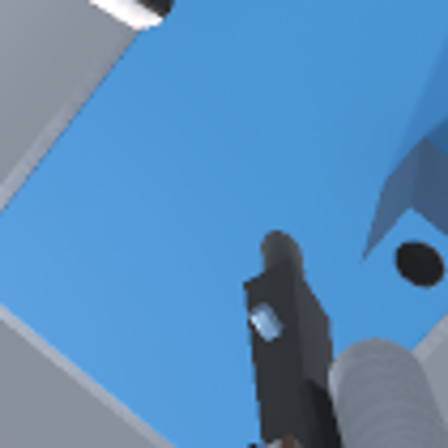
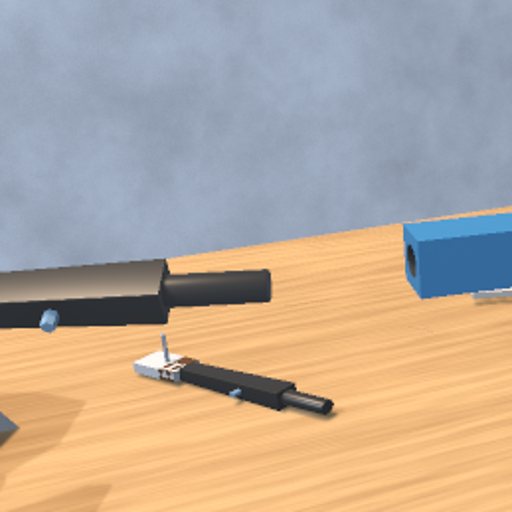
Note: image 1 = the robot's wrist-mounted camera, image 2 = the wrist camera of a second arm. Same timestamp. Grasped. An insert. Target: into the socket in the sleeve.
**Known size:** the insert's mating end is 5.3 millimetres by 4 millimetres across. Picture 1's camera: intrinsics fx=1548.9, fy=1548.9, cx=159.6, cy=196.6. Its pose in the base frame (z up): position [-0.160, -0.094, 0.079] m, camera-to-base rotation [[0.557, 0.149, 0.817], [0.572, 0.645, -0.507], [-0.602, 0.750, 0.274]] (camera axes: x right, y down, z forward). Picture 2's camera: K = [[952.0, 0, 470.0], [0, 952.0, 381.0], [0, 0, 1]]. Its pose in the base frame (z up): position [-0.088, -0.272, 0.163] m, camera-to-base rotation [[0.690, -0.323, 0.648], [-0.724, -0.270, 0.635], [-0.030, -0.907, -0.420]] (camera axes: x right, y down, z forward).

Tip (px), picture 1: (281, 252)
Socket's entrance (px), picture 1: (419, 263)
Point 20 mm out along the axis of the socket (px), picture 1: (413, 308)
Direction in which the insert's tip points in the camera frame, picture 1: [0.04, -0.32, 0.95]
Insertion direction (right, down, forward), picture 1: [0.19, -0.20, 0.96]
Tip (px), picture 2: (269, 285)
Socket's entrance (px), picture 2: (411, 260)
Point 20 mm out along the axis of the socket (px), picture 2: (283, 275)
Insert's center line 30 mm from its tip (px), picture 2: (44, 297)
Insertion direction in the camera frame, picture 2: [0.96, -0.14, 0.24]
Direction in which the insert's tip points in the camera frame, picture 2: [1.00, -0.06, 0.06]
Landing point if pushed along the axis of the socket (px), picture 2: (433, 266)
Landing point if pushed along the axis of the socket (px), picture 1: (303, 207)
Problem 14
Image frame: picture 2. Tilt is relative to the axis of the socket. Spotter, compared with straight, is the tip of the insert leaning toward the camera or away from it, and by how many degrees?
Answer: Toward the camera, 11°
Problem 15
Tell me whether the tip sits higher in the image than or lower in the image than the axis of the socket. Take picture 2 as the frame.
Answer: Lower
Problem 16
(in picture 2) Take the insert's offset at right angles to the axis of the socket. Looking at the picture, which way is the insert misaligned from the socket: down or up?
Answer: Down
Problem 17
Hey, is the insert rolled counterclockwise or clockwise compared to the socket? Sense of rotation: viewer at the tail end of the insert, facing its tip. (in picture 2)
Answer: Clockwise
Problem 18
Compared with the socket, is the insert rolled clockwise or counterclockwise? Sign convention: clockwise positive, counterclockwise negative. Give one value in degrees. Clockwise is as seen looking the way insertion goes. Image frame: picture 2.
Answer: 21
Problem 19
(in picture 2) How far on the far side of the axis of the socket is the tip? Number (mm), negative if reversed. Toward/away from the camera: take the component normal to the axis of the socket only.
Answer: -15
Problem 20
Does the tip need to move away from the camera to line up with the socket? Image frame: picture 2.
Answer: Yes
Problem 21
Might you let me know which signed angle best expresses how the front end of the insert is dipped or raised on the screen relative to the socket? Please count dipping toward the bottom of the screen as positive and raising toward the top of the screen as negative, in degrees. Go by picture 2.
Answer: +4°
